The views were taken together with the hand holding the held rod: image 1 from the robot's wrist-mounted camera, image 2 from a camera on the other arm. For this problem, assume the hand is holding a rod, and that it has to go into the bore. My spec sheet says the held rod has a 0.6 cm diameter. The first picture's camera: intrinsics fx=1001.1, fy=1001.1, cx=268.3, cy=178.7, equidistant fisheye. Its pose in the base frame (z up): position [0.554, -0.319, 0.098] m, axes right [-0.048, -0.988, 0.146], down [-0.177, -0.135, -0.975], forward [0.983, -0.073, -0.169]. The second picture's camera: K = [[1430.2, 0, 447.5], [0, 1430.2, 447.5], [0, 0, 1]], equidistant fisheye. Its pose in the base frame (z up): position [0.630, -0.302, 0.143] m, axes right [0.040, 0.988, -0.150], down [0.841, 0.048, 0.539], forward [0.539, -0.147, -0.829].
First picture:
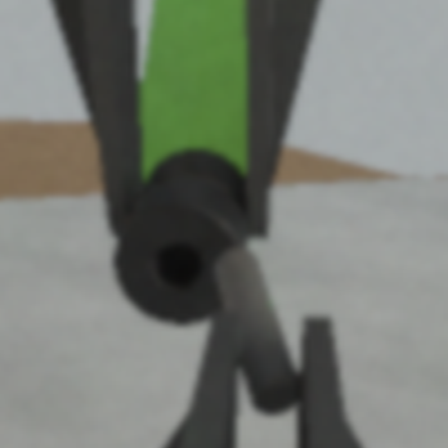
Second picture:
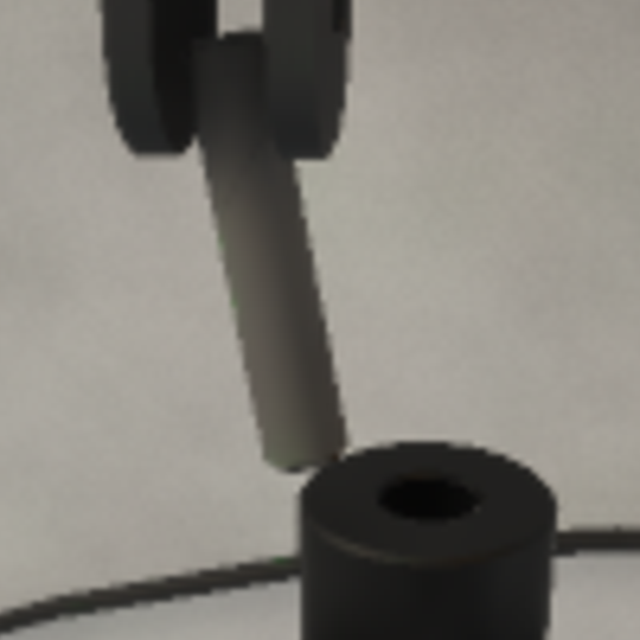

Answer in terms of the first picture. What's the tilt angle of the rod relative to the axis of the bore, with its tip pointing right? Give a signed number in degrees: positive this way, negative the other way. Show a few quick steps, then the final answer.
Tip at (237, 265)
20 mm back along its center line: (262, 350)
If it were straight, that would be at (227, 330)
The difference has a component of 38.4 px right
At about 8.68 px/mm, that's 38.4 / 8.68 = 4.4 mm
Its rear end leans asin(4.4 / 20) = 13° that way, so its tip points left
Answer: -13

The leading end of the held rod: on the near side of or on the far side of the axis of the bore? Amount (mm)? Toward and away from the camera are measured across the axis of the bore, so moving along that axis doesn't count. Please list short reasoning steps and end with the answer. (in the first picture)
The first picture: tip at (237, 265), bore at (178, 267)
The second picture: tip at (308, 461), bore at (428, 495)
Let g be the gap along the axis, d the offset away from the first picture's camera, and s the offset to the right in the first picture
s ≈ 7.7 mm
In the first picture it looks -2.4 mm out along the axis: 0.39 g + 0.92 d - 0.07 s = -2.4
In the second picture it looks 2.1 mm out along the axis: 0.89 g + 0.45 d + 0.1 s = 2.1
Solving: g = 3.2 mm, d = -3.4 mm
Answer: 3.4 mm to the near side

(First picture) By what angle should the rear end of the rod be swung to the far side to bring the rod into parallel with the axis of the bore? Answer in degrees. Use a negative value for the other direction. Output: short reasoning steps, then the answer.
Tip at (237, 265)
20 mm back along its center line: (262, 350)
If it were straight, that would be at (227, 330)
The difference has a component of 14.3 px to the far side
At about 7.75 px/mm, that's 14.3 / 7.75 = 1.8 mm
Its rear end leans asin(1.8 / 20) = 5° that way, so its tip points to the near side
Answer: -5
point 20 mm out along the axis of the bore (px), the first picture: (159, 330)
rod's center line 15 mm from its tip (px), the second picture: (265, 248)
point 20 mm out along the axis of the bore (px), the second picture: (436, 221)
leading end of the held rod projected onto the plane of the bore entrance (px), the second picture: (309, 502)
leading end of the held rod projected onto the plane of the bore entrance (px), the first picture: (238, 256)
